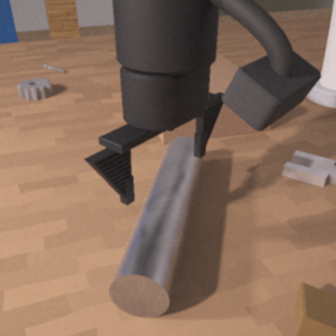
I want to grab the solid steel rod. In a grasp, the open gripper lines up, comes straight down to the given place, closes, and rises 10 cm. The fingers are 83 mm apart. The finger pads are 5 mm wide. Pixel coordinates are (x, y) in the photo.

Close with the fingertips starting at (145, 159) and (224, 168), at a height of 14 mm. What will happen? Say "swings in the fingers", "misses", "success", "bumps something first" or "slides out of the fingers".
swings in the fingers
